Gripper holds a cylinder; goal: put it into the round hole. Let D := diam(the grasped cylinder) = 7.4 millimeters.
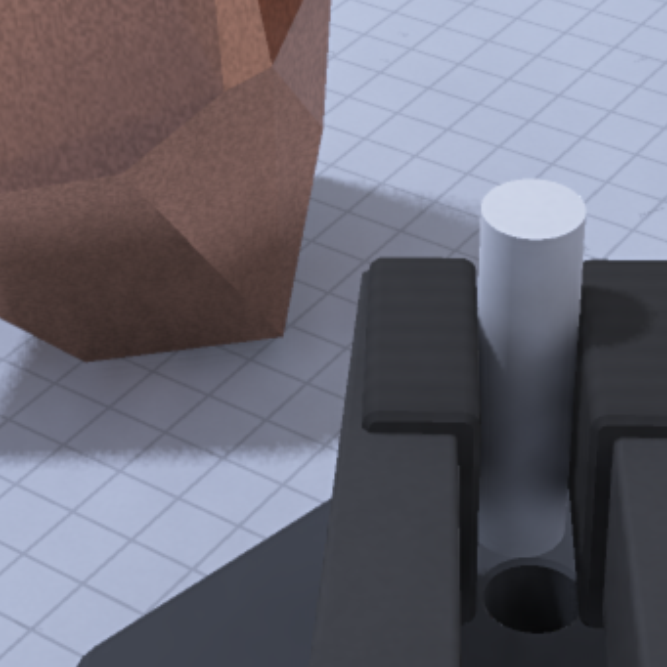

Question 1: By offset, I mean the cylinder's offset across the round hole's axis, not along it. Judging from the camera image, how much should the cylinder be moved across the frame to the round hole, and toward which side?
1.5 mm toward the right
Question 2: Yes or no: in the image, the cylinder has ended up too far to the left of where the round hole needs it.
Yes
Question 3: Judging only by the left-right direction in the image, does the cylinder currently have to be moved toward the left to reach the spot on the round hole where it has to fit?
No
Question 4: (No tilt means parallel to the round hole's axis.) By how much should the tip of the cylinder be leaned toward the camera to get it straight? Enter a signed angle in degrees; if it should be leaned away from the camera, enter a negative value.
2°
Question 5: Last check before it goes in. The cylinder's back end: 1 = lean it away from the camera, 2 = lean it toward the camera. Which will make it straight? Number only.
1
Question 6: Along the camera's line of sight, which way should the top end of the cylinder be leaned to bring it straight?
Away from the camera
